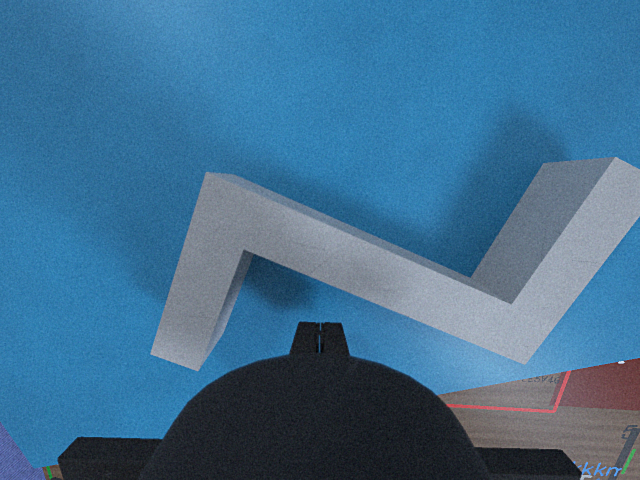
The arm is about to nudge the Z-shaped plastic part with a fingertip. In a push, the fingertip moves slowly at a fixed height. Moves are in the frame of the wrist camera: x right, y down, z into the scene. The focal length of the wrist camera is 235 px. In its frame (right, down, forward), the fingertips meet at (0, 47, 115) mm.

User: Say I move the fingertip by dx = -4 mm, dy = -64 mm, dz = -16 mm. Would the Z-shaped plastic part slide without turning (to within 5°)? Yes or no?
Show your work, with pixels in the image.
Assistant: The push goes from (319, 335) to (309, 199).
In the image, it goes mostly up.
The center of mass is at (373, 265).
The push's line passes left of the center of mass.
Pushing up, left of the center of mass, turns it clockwise.
Answer: No
